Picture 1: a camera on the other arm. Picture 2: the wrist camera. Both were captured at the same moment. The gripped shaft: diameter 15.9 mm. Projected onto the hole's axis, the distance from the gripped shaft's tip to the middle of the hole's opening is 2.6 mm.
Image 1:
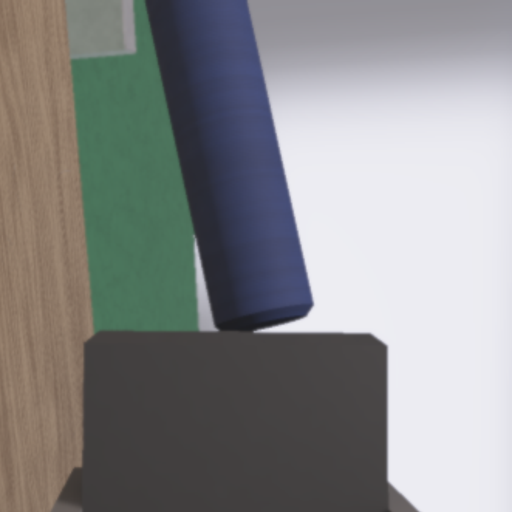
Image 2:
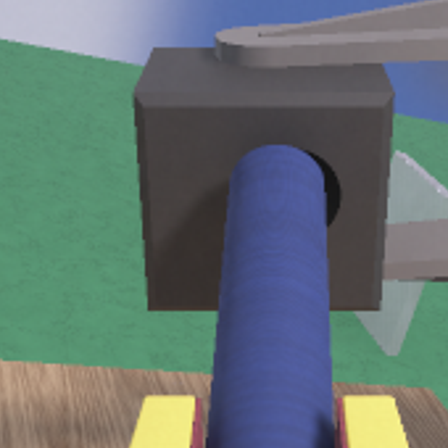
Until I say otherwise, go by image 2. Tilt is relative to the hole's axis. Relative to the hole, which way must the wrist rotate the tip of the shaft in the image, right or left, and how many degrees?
Left, 2 degrees
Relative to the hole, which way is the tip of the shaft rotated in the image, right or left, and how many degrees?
Right, 2 degrees
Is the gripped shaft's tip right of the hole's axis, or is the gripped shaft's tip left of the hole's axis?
Left
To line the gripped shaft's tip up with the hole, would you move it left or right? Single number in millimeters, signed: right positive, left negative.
+2
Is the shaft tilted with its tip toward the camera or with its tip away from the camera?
It's tilted 12° with its tip toward the camera.
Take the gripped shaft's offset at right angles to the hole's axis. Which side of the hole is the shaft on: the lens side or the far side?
the lens side
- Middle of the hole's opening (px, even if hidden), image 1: [245, 340]
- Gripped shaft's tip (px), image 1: [266, 325]
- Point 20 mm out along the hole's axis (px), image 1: [245, 209]
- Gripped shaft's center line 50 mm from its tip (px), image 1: [199, 18]
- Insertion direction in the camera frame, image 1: [-0.01, 1.00, -0.04]
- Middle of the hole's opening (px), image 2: [291, 197]
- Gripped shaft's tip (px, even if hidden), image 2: [277, 182]
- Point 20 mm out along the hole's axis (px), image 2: [294, 241]
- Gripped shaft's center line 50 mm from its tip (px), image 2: [271, 384]
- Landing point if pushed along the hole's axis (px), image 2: [277, 177]
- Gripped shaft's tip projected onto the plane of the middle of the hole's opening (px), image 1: [266, 341]
